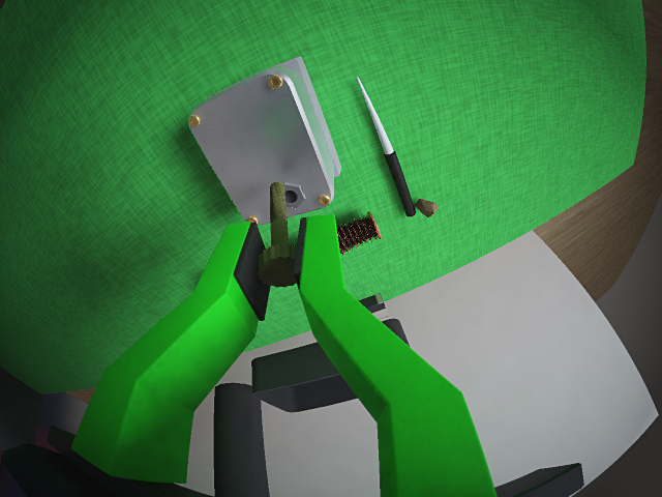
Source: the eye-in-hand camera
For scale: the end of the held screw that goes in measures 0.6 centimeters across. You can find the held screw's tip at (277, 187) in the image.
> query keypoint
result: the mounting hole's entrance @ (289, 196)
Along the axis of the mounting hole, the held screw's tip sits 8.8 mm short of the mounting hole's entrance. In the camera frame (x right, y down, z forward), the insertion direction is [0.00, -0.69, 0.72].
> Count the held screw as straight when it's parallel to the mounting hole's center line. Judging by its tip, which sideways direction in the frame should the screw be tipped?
Right

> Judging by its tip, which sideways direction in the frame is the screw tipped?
Left

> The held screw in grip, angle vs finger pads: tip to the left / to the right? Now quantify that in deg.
10 deg left

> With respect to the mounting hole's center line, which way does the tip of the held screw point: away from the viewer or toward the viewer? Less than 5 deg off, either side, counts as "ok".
ok

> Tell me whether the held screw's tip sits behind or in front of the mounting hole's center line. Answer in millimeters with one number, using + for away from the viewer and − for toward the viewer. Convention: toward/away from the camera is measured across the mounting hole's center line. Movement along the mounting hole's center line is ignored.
-8.7
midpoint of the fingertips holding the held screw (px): (285, 246)
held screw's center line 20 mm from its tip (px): (278, 219)
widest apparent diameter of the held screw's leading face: 14 px
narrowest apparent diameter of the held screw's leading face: 12 px
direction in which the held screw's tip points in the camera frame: [-0.18, -0.73, 0.66]
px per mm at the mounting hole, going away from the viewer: 1.8
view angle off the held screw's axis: 34 deg
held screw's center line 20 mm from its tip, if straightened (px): (267, 217)
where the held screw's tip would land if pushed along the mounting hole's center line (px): (280, 177)
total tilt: 11 deg
